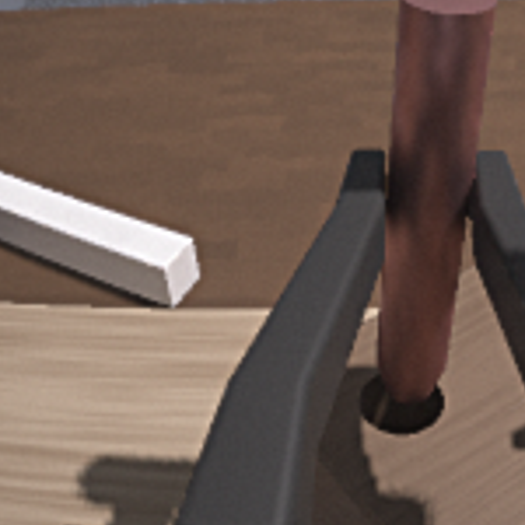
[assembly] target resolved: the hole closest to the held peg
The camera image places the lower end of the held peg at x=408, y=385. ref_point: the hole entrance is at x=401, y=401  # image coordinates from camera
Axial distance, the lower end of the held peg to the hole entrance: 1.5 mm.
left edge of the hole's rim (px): x=358, y=400
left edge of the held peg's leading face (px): x=384, y=384
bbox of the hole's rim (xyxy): [358, 369, 444, 435]
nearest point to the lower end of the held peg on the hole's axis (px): x=401, y=397
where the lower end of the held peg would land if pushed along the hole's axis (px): x=408, y=389
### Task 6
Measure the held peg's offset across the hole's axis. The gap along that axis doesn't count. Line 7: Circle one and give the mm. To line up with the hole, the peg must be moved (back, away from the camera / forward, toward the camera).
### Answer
Forward, toward the camera, 3.6 mm
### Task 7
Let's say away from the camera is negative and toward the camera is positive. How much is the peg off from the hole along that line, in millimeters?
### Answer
-3.6 mm
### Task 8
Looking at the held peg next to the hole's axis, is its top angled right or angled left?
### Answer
right
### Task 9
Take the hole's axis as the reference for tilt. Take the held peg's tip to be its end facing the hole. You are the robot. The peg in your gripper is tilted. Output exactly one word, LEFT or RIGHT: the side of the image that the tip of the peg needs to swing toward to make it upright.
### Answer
RIGHT
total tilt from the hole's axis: 3.0°
